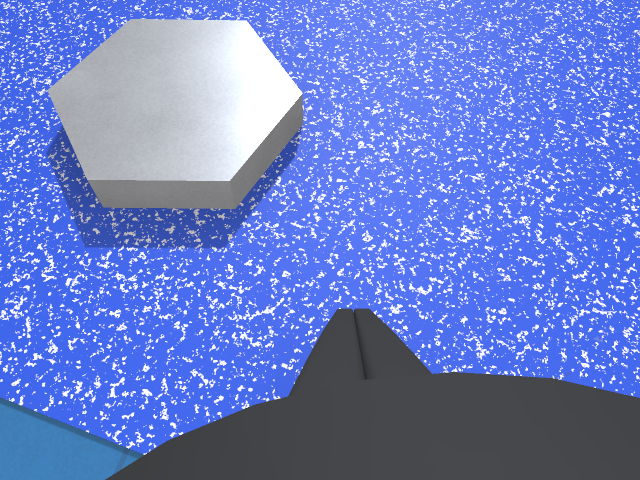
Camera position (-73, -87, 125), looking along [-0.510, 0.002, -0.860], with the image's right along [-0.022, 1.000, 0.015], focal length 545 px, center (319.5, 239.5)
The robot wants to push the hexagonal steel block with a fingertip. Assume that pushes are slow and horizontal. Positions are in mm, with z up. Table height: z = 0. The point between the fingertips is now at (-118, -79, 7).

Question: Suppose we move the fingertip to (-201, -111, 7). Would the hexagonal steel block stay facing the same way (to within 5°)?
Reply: No

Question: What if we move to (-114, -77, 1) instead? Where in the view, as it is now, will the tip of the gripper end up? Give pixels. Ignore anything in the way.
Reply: (357, 359)
